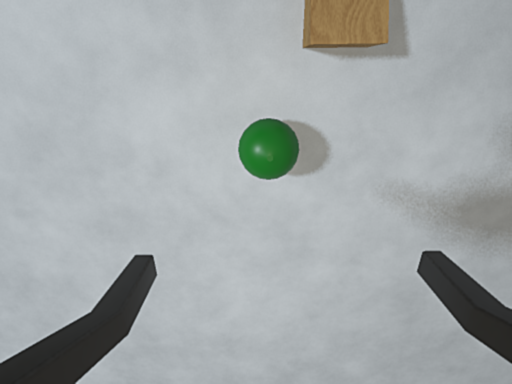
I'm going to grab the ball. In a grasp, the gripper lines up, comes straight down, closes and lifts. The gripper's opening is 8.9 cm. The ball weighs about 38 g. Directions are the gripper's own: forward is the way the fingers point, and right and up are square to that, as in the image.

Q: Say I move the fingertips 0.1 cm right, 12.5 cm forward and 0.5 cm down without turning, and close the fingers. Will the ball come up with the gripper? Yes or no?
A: No
